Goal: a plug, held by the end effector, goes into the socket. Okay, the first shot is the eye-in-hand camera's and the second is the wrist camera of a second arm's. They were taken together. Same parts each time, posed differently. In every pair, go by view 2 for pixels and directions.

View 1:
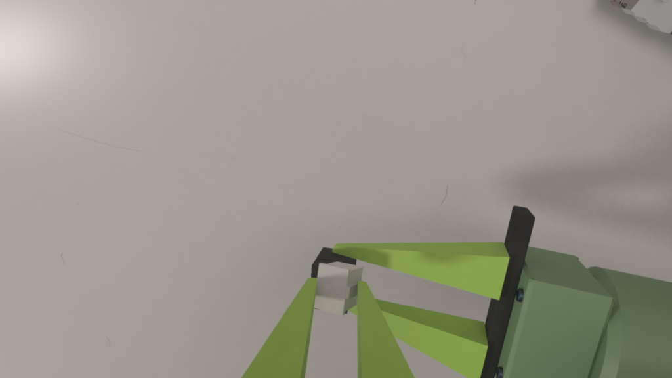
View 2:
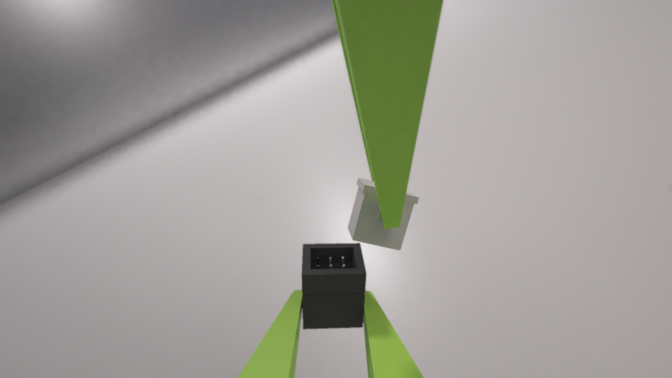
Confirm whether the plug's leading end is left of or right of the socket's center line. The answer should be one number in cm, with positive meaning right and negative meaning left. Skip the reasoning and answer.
1.21

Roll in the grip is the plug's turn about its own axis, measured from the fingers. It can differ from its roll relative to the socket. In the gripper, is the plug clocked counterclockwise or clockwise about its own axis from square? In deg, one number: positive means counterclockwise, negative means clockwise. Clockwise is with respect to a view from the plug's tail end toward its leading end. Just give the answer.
-4.9

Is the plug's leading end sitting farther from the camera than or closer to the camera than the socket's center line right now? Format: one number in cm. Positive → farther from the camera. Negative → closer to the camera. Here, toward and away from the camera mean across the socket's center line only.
-0.78

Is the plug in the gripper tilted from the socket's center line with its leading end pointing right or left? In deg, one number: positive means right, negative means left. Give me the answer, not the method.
-12.1
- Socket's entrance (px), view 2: x=332, y=257
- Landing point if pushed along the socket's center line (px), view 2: x=369, y=275
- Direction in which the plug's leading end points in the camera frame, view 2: [-0.25, 0.95, 0.17]
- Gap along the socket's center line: 1.31 cm

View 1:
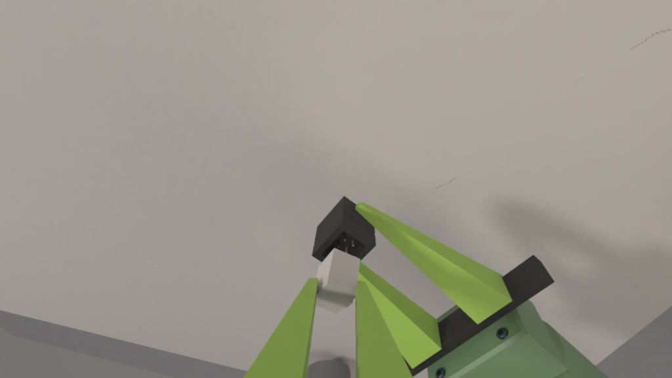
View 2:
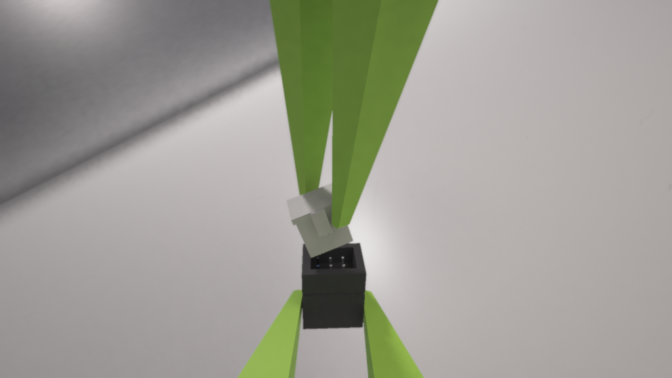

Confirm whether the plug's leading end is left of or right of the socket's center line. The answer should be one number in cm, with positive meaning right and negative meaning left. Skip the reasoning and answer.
-0.14

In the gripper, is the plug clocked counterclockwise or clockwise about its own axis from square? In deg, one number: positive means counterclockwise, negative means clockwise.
-23.8

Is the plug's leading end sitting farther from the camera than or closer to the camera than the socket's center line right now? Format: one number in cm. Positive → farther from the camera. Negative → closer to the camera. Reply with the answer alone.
0.07

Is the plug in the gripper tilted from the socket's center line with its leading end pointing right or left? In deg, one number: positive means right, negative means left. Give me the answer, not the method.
17.7
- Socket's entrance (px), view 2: x=332, y=257
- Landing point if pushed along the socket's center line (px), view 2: x=328, y=256
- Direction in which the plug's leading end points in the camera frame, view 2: [0.28, 0.81, 0.52]
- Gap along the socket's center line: 0.66 cm

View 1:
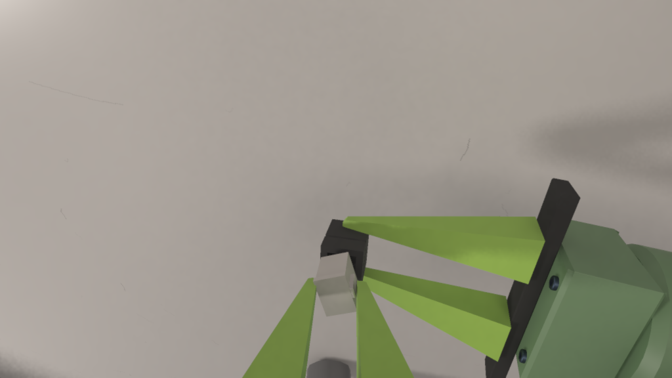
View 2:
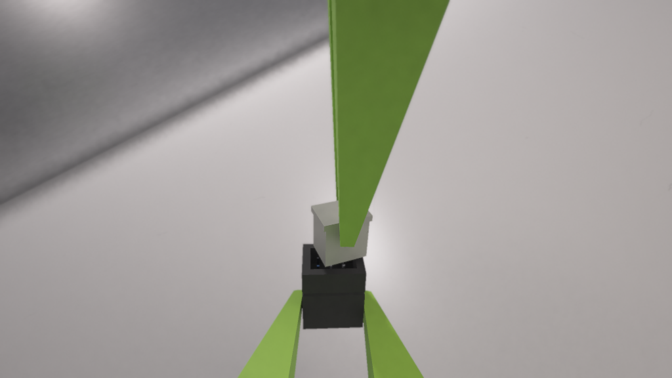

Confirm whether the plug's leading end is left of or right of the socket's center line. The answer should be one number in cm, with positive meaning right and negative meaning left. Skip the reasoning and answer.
0.21

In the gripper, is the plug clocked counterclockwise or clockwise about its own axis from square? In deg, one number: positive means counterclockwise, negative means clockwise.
19.4

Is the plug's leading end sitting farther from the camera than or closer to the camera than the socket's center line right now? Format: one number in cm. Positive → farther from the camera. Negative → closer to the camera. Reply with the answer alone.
0.02

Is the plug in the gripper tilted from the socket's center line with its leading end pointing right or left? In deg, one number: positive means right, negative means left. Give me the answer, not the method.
-0.7
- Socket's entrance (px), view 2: x=332, y=257
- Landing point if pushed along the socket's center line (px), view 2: x=339, y=257
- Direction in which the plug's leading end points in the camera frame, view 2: [-0.03, 0.86, 0.51]
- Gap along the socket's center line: 0.25 cm
